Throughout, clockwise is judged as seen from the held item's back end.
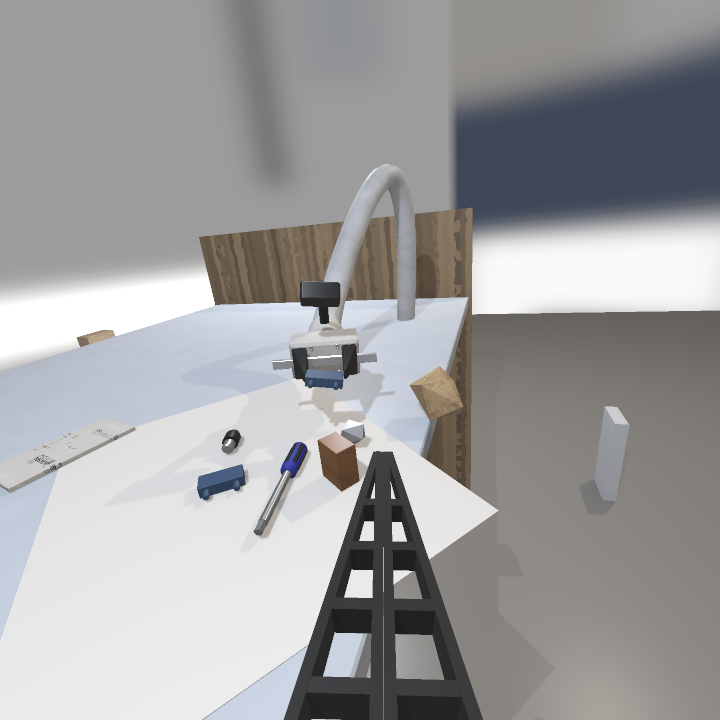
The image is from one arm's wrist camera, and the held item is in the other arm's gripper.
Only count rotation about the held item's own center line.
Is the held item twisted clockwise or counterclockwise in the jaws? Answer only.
counterclockwise

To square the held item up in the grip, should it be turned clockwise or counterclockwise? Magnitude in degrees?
clockwise, 7 deg
